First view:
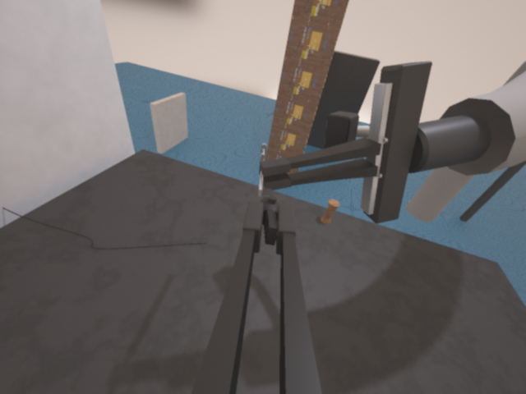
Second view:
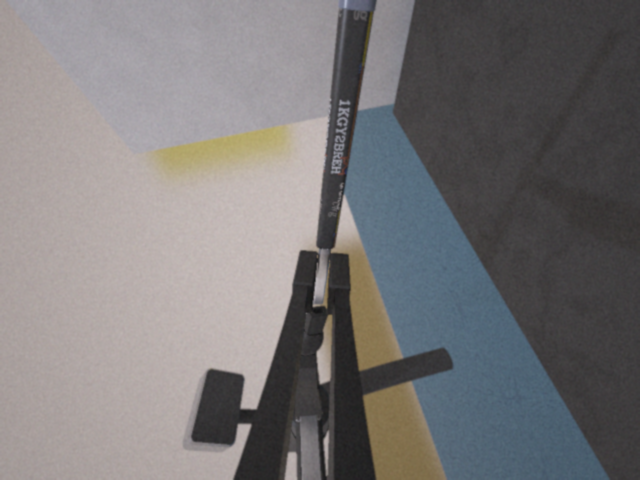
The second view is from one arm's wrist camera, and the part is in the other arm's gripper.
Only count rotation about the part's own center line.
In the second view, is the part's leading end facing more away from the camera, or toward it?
toward

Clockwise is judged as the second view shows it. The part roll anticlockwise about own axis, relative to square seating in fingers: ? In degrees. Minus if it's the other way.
+9

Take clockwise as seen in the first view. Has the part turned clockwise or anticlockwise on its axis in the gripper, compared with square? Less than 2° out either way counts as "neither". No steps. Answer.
clockwise
